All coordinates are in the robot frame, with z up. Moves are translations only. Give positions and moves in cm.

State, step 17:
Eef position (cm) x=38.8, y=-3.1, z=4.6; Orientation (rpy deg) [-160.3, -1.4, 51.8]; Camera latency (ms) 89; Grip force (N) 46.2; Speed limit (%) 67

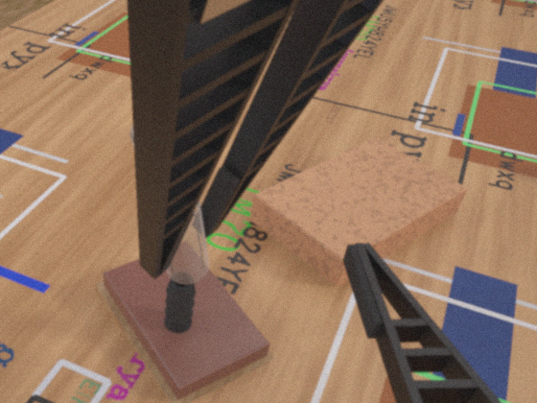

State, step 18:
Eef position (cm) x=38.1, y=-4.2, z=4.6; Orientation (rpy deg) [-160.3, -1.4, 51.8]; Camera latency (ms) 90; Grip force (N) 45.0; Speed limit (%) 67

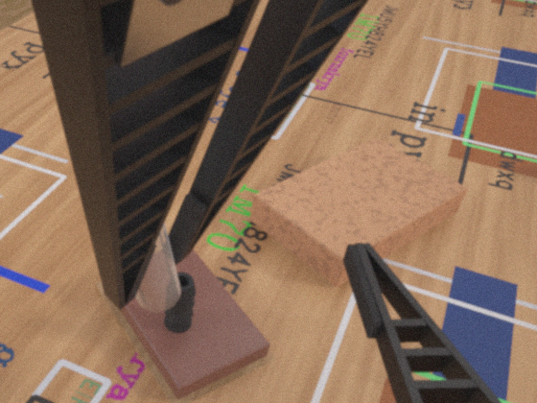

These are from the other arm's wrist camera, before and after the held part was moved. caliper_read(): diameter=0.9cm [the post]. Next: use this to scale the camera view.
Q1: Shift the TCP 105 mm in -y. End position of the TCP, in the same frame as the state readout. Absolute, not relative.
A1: x=38.1, y=-14.7, z=4.6

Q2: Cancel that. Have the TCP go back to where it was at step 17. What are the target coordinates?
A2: x=38.8, y=-3.1, z=4.6
